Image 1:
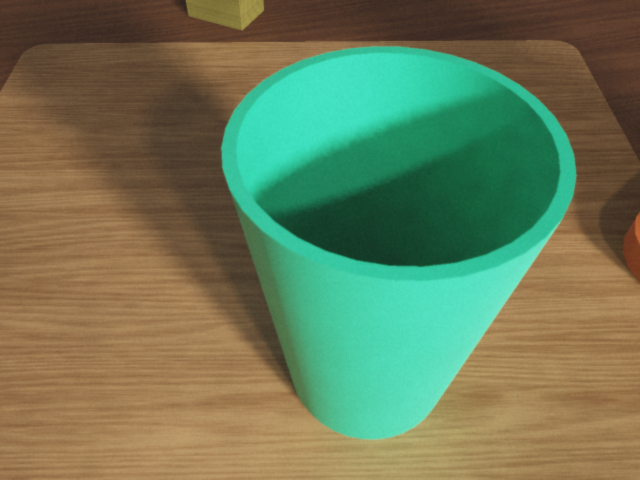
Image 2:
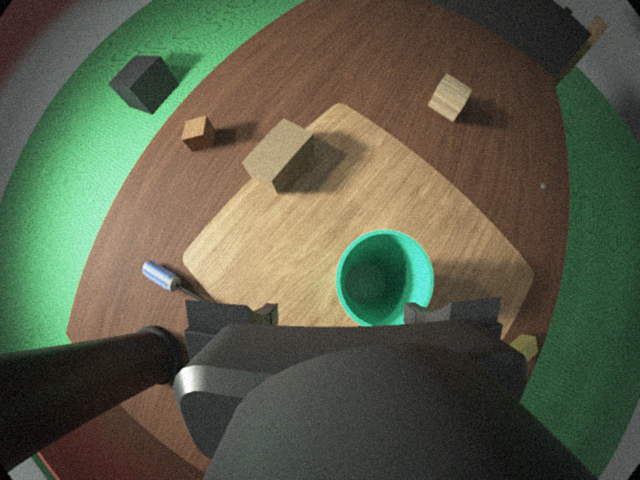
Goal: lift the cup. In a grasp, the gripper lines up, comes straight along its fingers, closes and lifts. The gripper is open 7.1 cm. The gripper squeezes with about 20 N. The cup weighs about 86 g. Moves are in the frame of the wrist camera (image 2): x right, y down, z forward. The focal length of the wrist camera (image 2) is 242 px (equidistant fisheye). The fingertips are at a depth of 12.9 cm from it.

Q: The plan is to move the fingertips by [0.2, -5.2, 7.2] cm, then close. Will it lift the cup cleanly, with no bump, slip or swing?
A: No

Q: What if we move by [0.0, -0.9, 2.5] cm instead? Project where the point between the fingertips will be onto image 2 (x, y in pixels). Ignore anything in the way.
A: [338, 289]

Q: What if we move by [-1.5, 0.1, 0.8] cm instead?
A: [315, 311]

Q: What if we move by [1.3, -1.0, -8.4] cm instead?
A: [428, 376]

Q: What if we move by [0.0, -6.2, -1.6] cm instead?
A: [345, 196]

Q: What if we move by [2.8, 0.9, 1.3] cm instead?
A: [384, 320]

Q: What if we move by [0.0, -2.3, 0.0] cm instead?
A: [342, 273]

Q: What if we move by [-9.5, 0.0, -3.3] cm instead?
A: [153, 322]

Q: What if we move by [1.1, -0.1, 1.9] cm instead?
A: [356, 303]
